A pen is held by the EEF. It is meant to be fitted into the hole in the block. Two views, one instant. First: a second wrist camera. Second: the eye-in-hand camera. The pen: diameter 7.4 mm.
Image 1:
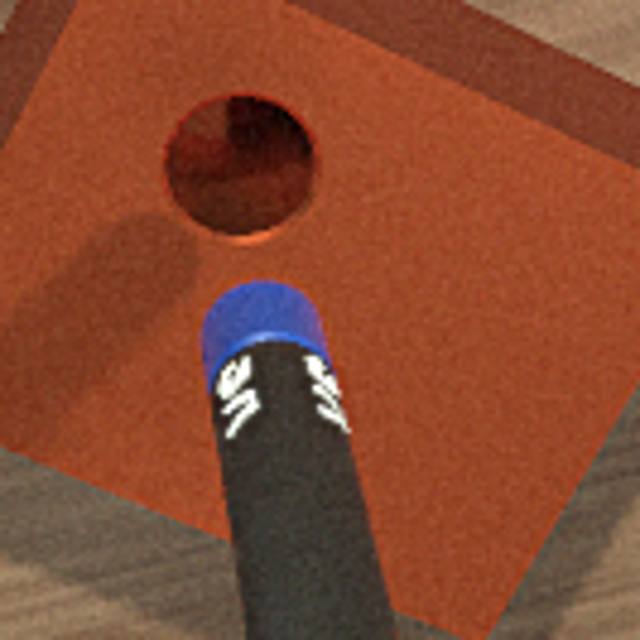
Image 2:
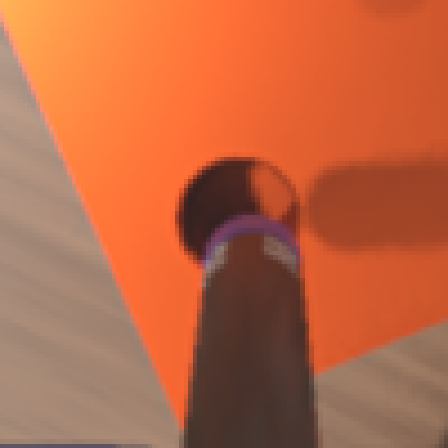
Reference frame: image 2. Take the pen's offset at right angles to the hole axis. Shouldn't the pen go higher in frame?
No
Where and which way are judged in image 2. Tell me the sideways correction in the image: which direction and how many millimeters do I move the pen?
Left, 1.8 mm
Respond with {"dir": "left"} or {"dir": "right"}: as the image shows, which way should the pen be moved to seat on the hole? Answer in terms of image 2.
{"dir": "left"}
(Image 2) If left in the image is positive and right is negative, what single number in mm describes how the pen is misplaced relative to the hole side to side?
-1.8 mm
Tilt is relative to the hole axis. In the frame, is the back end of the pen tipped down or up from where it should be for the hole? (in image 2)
up
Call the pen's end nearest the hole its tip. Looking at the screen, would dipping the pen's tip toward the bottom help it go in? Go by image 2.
No
